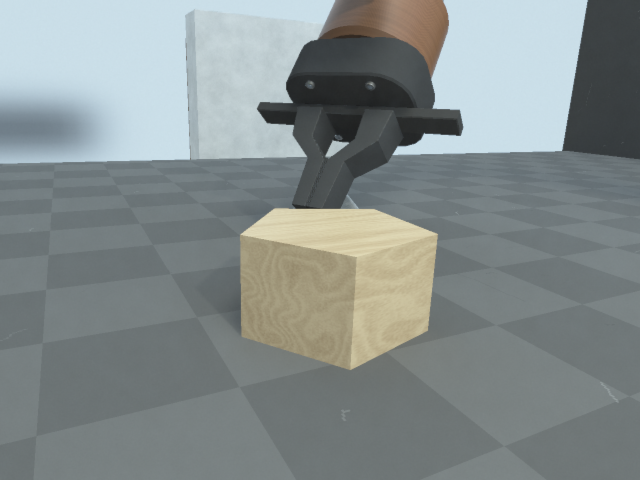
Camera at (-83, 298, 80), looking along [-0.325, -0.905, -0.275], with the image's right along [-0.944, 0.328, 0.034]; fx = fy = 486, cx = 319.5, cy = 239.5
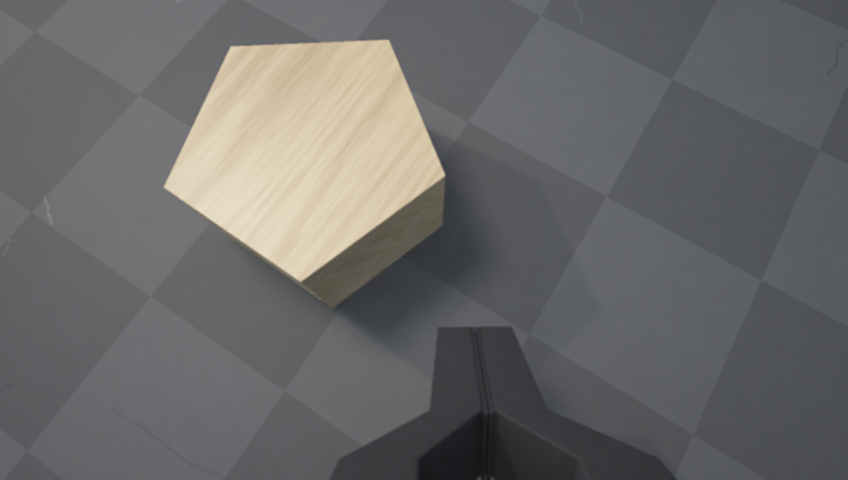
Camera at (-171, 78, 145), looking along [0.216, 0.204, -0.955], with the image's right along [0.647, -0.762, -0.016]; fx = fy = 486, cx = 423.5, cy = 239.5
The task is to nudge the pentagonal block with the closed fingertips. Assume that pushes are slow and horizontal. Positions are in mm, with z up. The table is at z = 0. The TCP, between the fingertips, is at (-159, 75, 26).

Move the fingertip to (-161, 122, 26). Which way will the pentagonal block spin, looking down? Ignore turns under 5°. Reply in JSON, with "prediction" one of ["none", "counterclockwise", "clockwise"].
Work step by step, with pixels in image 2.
The push goes from (474, 356) to (324, 240).
In image 2, it goes mostly left.
The center of mass is at (322, 172). Projected to the push's height, it's at (315, 160).
The push's line passes below the center of mass.
Pushing left, below the center of mass, turns it clockwise.
Answer: {"prediction": "clockwise"}
